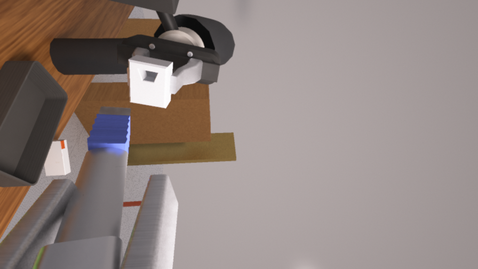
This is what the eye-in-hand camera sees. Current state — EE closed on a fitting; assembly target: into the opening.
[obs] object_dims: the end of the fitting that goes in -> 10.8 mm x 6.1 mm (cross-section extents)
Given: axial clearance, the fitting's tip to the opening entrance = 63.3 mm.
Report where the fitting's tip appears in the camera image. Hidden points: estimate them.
x=116, y=112
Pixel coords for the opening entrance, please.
x=147, y=76
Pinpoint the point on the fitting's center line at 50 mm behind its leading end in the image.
x=96, y=203
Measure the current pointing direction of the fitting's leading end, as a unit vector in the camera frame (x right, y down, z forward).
[-0.33, -0.51, 0.79]
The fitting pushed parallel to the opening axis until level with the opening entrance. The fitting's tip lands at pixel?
x=158, y=73
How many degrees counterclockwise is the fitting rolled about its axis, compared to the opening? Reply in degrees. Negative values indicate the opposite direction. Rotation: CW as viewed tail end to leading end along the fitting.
-1
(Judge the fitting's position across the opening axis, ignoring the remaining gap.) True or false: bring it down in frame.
True
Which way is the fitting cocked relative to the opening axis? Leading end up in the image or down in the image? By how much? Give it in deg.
up, 3 deg
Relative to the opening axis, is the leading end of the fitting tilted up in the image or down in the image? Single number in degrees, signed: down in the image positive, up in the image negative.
-3
